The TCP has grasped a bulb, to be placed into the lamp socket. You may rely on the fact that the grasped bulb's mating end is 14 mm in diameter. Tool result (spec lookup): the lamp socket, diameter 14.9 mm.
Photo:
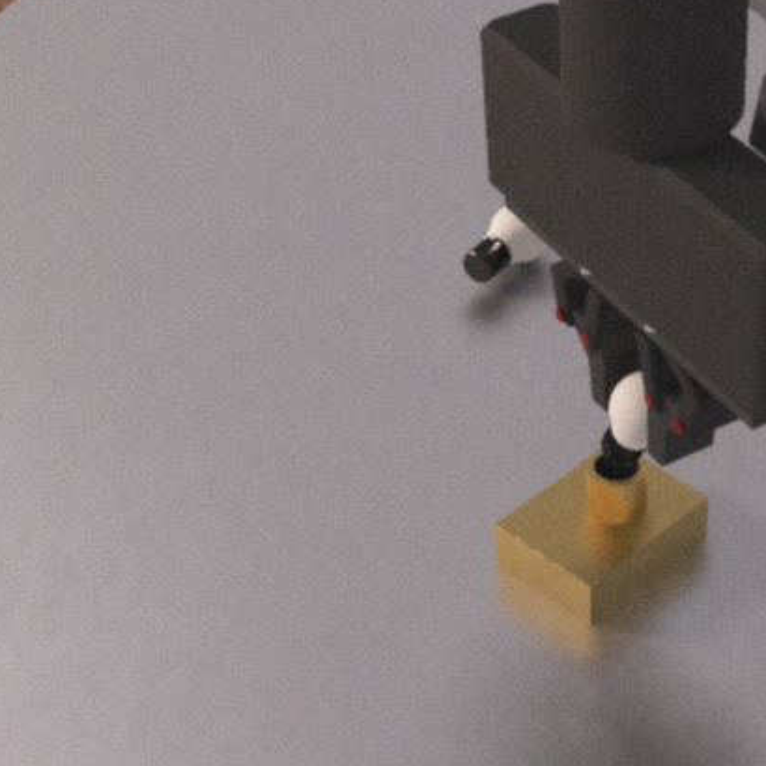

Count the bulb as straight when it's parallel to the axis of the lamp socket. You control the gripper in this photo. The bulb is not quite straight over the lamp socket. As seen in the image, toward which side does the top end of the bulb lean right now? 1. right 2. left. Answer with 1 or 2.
1
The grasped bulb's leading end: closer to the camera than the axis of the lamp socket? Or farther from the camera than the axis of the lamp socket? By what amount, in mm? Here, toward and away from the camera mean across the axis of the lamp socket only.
Closer, 1 mm
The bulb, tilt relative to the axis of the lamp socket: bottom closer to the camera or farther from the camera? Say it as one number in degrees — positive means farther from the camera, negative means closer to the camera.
24
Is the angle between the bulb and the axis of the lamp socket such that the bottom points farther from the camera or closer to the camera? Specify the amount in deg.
Farther, 24 deg
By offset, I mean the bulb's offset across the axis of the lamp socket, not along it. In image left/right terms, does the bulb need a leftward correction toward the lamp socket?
Yes
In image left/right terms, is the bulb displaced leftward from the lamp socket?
No
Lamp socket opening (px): [616, 465]
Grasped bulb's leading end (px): [620, 447]
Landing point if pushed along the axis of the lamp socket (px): [620, 468]
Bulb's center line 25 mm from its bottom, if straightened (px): [620, 386]
